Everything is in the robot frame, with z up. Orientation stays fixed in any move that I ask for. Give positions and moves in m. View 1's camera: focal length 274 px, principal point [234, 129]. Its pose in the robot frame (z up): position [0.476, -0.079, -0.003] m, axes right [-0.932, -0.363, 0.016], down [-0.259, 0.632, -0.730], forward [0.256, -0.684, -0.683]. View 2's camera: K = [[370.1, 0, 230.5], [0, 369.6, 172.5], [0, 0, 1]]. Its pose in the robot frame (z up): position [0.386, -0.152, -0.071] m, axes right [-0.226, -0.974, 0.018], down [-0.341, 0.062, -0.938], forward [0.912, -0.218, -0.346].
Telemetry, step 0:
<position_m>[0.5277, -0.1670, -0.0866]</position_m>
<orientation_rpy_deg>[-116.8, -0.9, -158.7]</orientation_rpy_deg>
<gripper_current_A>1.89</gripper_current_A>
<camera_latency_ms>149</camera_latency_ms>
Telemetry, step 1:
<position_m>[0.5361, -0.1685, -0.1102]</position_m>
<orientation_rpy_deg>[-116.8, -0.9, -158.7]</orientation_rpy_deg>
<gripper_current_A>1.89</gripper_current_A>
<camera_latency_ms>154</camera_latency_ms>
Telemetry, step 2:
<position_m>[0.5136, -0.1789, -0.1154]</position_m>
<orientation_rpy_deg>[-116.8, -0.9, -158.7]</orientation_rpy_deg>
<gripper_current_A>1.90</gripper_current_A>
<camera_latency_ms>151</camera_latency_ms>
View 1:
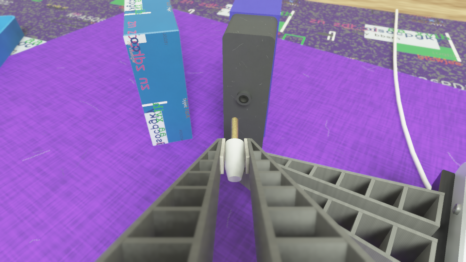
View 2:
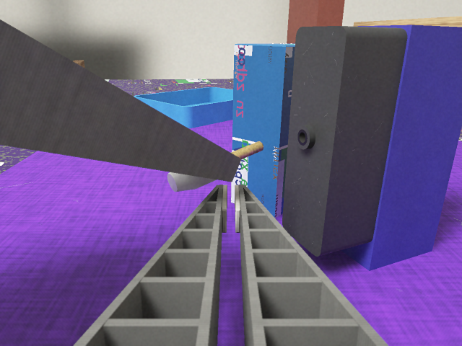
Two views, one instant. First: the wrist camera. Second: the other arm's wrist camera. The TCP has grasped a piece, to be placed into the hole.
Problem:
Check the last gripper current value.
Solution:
1.90 A

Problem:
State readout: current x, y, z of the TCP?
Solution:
[0.5136, -0.1789, -0.1154]

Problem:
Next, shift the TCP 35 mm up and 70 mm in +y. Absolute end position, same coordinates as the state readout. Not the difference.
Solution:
[0.5136, -0.1089, -0.0804]

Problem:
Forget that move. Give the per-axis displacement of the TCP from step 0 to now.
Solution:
[-0.0141, -0.0119, -0.0288]
